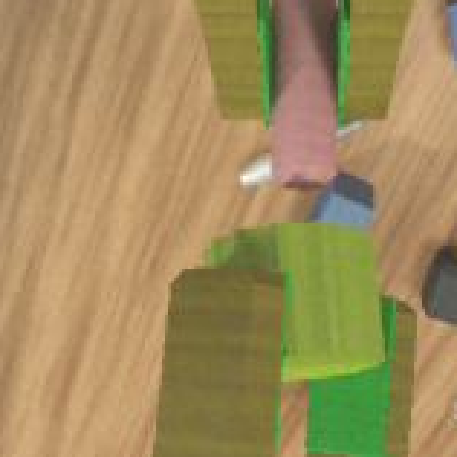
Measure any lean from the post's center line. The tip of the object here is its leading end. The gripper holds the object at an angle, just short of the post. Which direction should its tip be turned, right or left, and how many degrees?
Right, 5 degrees

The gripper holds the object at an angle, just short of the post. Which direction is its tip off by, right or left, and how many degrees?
Left, 5 degrees

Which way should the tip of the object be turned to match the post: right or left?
Right

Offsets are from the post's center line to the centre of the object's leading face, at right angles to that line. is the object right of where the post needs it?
no

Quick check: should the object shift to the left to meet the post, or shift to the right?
It should shift to the right.

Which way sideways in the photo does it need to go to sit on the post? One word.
right

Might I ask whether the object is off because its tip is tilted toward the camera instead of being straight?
No

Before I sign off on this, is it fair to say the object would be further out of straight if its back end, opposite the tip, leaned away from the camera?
No
